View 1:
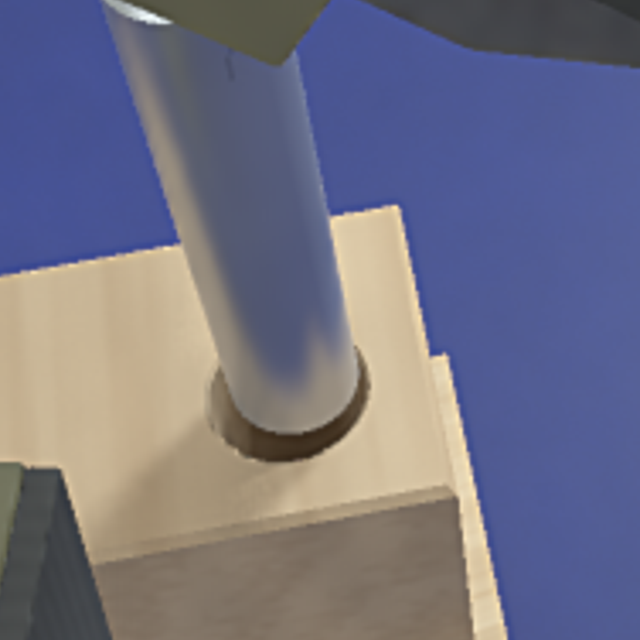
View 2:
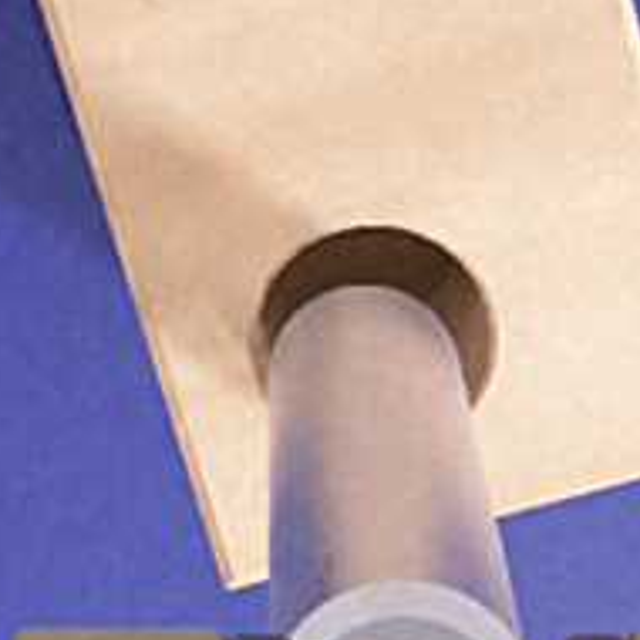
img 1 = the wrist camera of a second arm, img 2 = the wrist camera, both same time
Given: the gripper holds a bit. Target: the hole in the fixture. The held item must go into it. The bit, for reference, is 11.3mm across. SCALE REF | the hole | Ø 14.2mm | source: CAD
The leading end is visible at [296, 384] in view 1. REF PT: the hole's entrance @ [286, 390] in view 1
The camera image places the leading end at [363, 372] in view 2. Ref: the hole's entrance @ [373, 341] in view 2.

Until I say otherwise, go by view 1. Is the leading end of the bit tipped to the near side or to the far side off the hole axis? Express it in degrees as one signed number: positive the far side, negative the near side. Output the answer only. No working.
0

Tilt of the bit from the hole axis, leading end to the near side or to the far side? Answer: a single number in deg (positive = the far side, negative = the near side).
0

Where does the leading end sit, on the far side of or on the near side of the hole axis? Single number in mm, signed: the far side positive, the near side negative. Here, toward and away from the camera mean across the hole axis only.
-1.1

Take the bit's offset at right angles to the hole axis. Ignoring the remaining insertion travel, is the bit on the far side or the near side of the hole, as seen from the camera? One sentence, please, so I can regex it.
It is on the near side.
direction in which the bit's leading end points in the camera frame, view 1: [0.07, 0.56, 0.83]
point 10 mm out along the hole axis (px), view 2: [379, 390]
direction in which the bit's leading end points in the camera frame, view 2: [0.00, -0.30, 0.95]
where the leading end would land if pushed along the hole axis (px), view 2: [362, 361]
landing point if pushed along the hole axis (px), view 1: [299, 397]
